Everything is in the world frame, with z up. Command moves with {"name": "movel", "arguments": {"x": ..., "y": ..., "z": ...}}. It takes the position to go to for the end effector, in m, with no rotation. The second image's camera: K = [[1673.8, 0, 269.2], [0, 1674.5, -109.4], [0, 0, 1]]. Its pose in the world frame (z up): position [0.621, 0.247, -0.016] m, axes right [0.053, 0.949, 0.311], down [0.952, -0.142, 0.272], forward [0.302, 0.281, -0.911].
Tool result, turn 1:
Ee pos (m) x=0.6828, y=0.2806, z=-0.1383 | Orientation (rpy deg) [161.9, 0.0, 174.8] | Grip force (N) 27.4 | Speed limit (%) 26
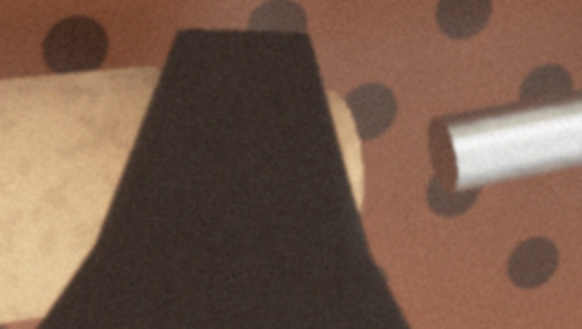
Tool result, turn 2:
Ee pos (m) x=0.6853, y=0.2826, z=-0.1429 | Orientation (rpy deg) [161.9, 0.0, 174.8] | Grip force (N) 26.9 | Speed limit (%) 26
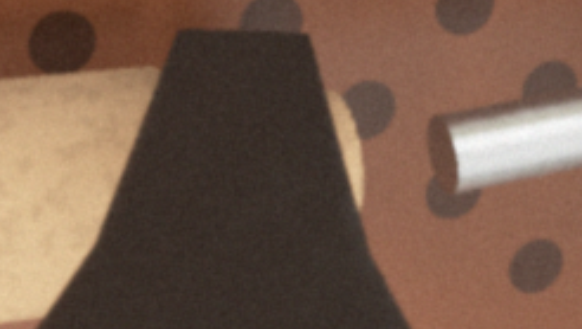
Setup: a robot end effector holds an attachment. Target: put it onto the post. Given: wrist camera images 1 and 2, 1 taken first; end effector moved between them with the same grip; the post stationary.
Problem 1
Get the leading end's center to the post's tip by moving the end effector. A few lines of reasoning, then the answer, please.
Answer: Now at x=0.6853, y=0.2826, z=-0.1429
Move by x=0.0000, y=0.0086, z=0.0024
x: 0.6853 + 0.0000 = 0.6853
y: 0.2826 + 0.0086 = 0.2912
z: -0.1429 + 0.0024 = -0.1405
So: {"name": "movel", "arguments": {"x": 0.6853, "y": 0.2912, "z": -0.1405}}
